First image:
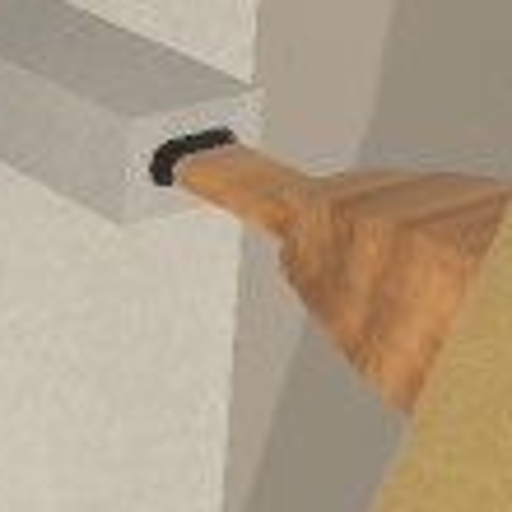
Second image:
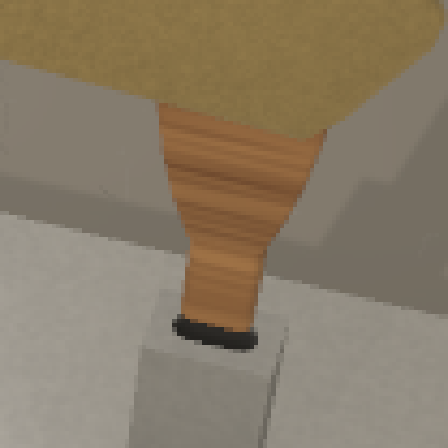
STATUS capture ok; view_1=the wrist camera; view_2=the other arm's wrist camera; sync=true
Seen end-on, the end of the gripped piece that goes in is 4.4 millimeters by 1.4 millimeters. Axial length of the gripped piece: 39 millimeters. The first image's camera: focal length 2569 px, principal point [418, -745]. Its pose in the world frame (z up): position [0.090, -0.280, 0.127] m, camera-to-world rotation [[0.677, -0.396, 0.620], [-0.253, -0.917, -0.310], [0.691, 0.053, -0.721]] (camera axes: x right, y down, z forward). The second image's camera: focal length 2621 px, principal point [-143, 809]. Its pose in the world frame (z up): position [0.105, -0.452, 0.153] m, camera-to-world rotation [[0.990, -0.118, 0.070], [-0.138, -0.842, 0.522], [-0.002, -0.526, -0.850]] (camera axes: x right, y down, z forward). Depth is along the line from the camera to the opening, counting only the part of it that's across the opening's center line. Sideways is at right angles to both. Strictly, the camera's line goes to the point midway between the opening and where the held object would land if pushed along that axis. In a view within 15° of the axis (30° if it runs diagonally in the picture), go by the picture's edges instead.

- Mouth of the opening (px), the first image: [193, 156]
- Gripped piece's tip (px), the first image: [208, 163]
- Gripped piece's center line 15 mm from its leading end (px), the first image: [438, 277]
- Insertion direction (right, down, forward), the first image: [-0.69, -0.05, 0.72]
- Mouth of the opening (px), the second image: [215, 332]
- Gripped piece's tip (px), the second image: [216, 317]
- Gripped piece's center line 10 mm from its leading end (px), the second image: [237, 192]
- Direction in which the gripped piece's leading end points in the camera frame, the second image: [0.00, 0.52, 0.85]
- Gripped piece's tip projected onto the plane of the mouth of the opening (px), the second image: [214, 331]
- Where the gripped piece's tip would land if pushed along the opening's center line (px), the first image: [192, 155]

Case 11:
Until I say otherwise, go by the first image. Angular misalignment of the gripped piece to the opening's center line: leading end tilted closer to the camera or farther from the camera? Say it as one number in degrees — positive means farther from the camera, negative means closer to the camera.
0

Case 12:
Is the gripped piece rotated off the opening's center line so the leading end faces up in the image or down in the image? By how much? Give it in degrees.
0°

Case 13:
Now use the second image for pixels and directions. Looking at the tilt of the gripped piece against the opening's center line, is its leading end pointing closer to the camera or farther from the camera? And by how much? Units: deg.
0°
